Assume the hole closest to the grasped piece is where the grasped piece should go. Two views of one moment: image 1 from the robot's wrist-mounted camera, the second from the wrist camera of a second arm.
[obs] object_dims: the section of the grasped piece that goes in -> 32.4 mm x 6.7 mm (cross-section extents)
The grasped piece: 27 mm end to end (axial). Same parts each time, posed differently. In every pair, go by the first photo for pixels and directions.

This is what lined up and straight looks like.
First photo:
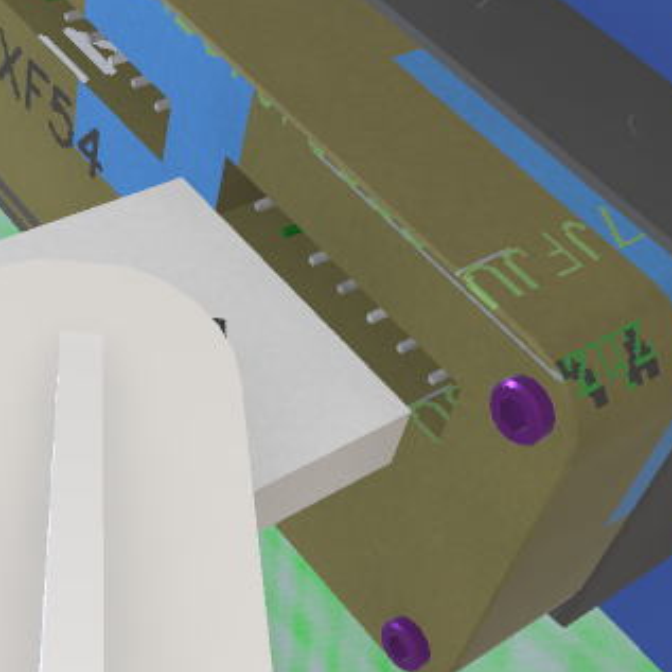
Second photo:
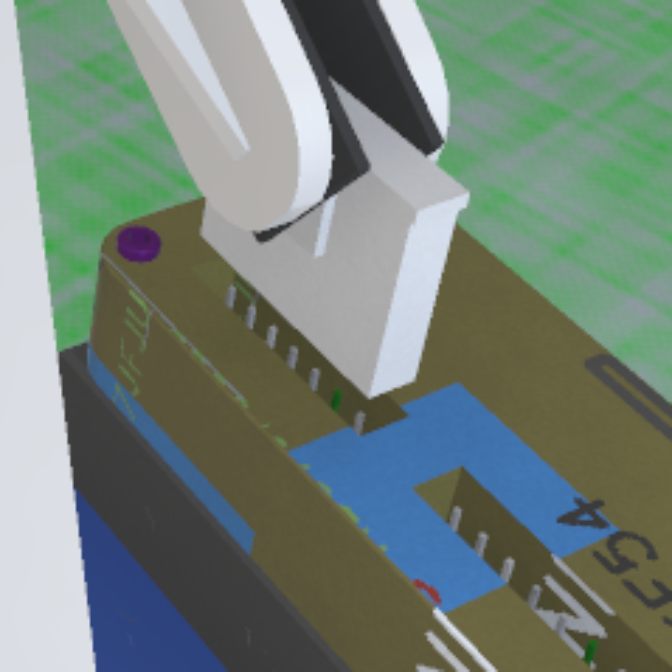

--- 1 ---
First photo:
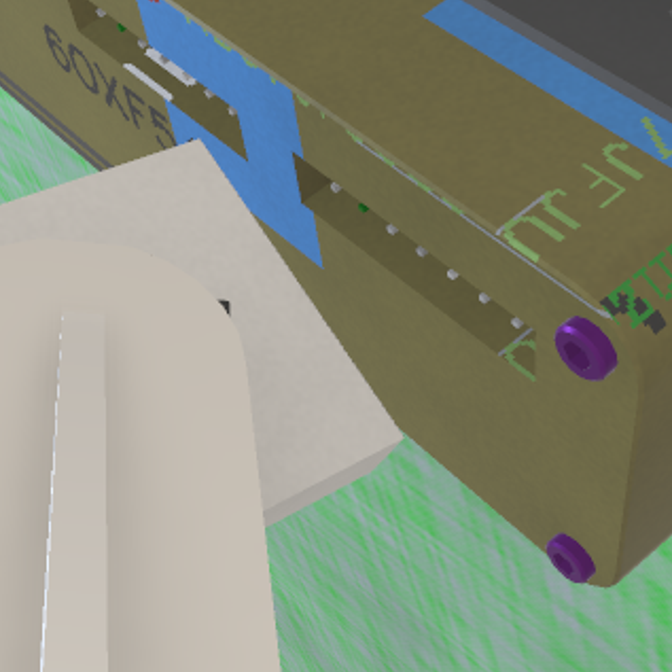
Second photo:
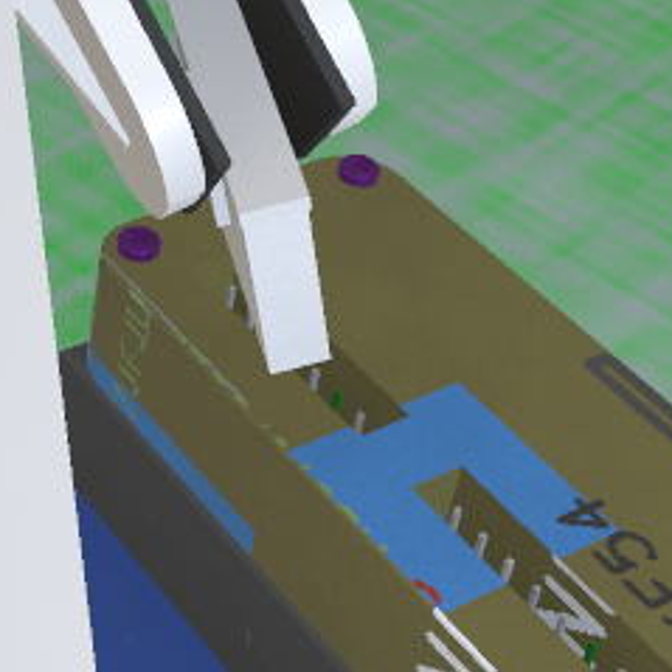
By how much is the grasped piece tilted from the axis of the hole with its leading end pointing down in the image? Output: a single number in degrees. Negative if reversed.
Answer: 11
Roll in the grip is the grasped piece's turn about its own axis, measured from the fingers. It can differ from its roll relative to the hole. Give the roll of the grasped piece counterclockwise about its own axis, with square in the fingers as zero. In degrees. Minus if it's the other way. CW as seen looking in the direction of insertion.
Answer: -15
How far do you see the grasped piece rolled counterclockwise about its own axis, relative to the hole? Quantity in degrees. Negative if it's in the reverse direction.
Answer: -22
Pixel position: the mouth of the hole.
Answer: (407, 261)

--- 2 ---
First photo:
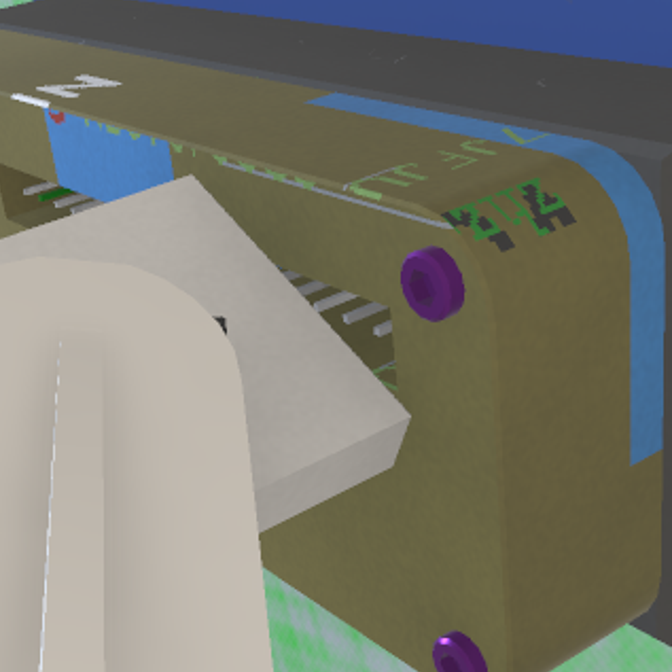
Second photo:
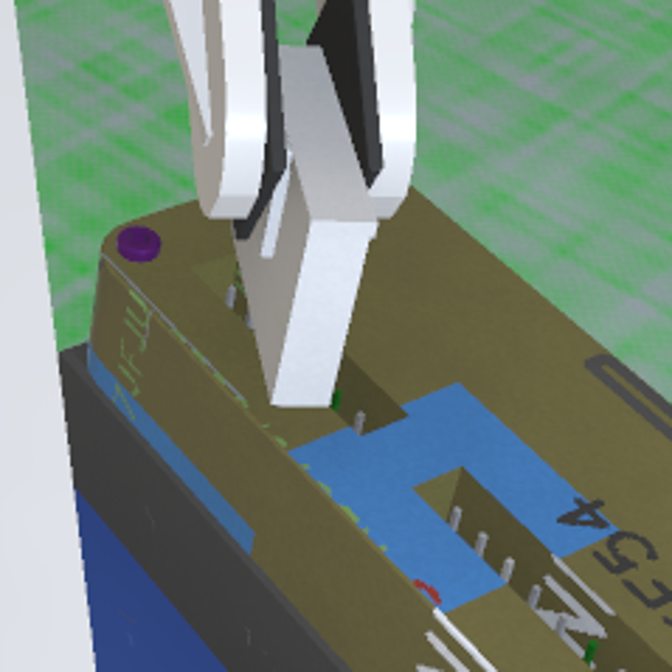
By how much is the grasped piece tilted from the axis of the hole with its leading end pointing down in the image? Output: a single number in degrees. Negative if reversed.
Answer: -1
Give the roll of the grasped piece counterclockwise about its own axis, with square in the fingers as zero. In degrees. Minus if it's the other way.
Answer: 0
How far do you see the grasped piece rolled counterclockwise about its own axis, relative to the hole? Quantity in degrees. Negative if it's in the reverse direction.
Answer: -28
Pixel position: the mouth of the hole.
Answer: (274, 301)

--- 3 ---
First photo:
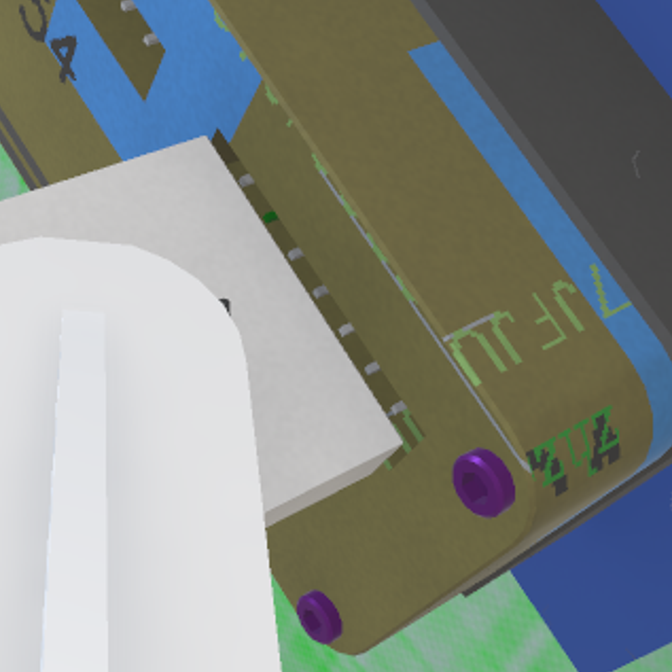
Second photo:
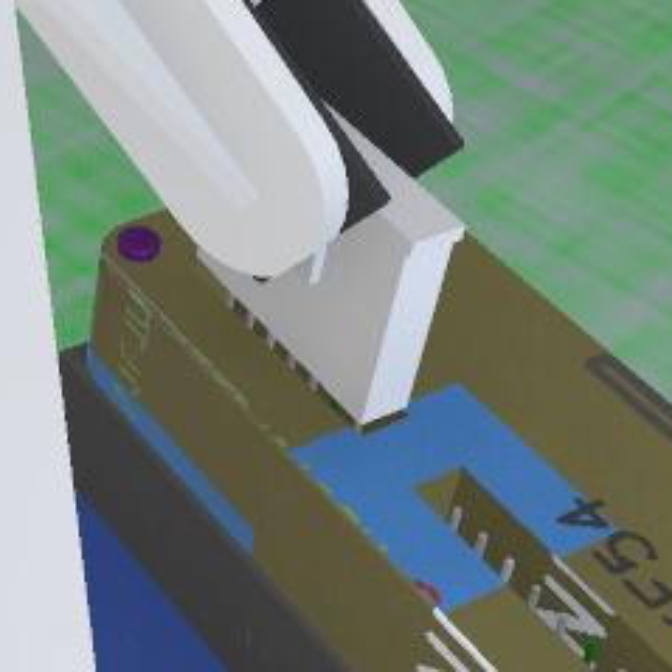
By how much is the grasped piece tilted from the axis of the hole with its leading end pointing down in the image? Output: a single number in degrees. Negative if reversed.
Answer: 1
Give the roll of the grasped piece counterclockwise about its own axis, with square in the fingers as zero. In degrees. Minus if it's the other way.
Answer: -17
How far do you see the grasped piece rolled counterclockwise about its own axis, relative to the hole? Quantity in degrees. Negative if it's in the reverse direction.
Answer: 0
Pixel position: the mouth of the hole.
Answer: (303, 299)
